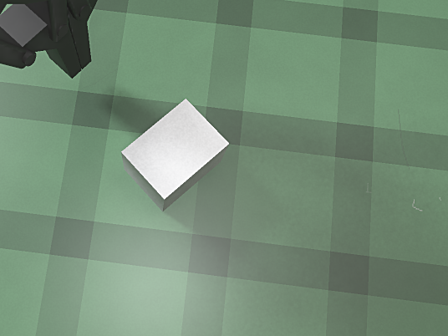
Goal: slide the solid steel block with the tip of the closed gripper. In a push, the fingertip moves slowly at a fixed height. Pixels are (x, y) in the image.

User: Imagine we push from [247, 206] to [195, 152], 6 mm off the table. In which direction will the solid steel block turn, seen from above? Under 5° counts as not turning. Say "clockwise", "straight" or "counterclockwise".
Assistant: counterclockwise
